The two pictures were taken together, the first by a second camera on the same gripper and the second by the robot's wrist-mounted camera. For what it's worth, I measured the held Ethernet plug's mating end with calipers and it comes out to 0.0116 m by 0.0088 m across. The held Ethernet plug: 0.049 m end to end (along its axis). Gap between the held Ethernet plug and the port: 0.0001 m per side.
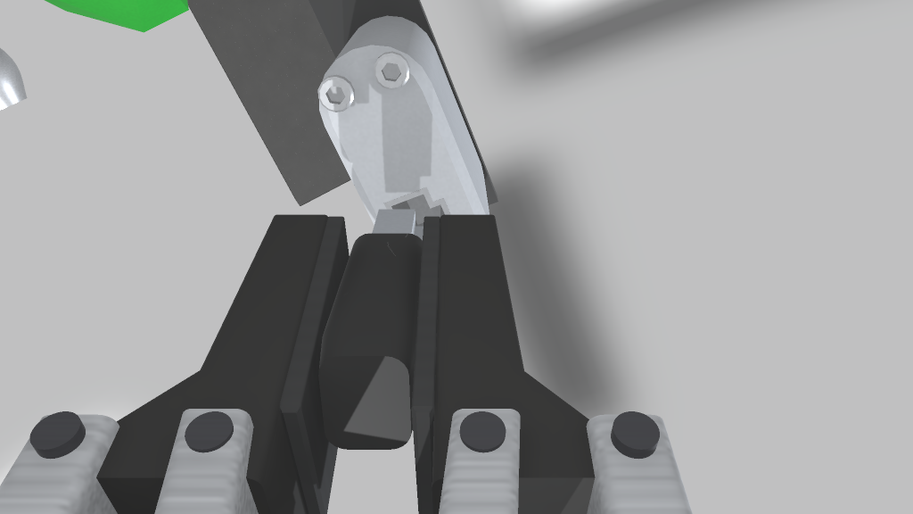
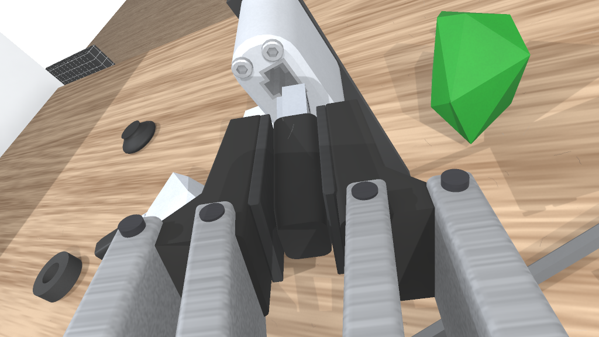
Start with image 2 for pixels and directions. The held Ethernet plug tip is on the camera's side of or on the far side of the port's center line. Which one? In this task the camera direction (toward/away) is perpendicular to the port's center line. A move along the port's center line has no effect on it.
far side
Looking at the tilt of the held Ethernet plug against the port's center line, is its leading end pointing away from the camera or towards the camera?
towards
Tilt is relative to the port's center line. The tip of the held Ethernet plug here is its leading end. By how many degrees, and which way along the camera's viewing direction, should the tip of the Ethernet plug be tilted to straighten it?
2° away from the camera
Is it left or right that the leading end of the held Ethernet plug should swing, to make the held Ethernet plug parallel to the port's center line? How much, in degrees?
1 degree right
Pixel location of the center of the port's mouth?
(283, 81)
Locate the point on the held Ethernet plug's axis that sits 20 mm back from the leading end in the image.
(299, 148)
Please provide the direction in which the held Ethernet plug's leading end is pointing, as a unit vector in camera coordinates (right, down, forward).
[-0.04, -0.74, 0.68]
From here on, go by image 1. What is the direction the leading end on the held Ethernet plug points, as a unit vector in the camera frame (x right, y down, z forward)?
[0.00, -0.43, 0.90]
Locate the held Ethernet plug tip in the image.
(398, 238)
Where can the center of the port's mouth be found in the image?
(419, 225)
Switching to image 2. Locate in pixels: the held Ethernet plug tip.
(296, 100)
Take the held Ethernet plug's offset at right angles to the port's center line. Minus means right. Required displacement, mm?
3.8 mm
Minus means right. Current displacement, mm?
-3.8 mm
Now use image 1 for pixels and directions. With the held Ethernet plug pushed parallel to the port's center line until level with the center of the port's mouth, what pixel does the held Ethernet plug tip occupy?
(400, 219)
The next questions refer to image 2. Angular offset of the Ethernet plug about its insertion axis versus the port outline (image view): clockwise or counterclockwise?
clockwise
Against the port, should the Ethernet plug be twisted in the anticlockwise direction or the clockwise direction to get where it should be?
anticlockwise
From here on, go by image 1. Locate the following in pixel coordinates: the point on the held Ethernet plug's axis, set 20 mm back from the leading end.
(388, 289)
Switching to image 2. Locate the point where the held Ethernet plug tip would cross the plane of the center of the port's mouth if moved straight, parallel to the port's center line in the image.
(296, 83)
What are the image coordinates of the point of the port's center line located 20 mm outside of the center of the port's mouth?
(283, 123)
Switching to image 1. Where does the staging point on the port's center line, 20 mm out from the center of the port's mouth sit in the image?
(415, 275)
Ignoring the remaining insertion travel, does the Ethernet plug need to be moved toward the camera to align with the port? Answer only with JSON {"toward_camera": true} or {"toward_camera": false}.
{"toward_camera": false}
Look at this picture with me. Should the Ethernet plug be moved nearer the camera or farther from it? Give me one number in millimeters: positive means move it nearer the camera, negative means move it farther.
-1.0 mm
